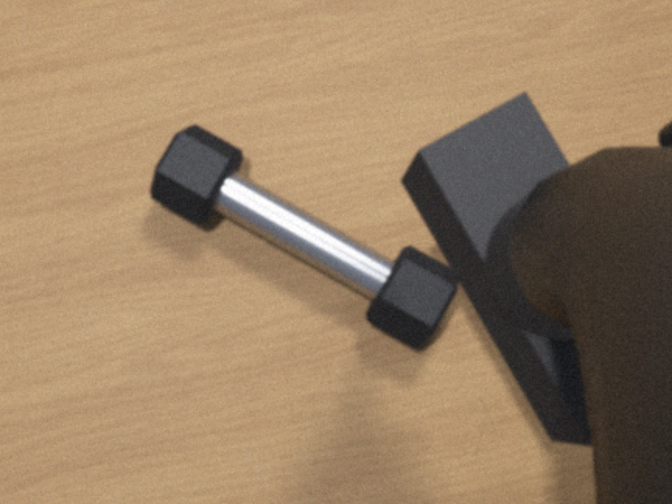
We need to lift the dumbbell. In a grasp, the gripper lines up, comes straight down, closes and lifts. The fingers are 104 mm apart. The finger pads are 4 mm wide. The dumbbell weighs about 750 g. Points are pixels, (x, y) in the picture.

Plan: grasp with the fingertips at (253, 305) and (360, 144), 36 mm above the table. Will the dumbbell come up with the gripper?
No.
